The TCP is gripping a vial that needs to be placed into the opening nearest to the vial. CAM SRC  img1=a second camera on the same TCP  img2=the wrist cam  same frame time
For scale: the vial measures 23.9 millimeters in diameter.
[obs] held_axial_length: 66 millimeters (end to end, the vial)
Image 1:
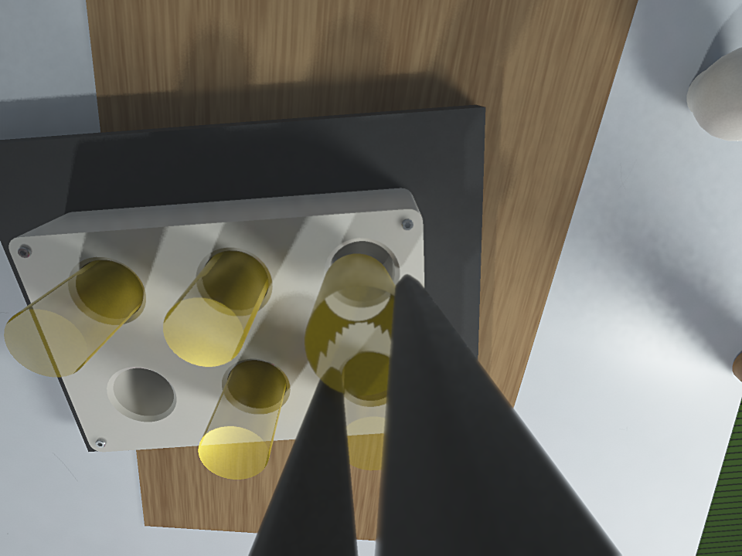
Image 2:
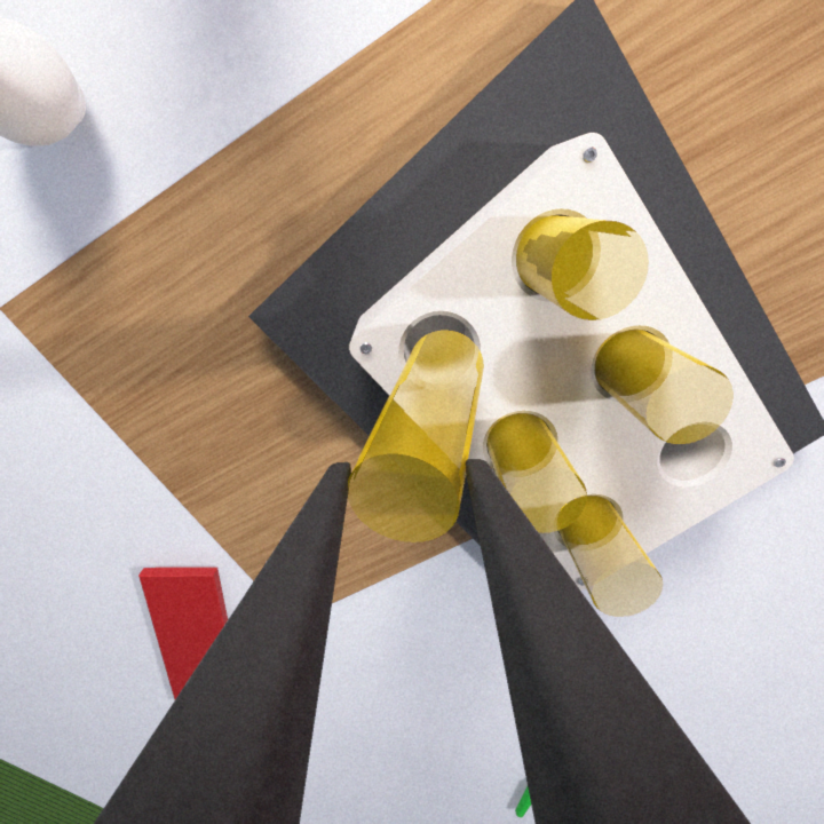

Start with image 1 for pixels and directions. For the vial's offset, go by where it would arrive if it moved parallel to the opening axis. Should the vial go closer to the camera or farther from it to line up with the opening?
Closer
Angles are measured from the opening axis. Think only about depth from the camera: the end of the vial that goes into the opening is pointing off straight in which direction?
Away from the camera
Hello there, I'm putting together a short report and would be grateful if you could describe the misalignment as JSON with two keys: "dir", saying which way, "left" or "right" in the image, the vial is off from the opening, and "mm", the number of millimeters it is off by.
{"dir": "left", "mm": 1.8}
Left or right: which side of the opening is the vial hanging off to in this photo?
left
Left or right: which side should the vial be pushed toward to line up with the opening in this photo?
right
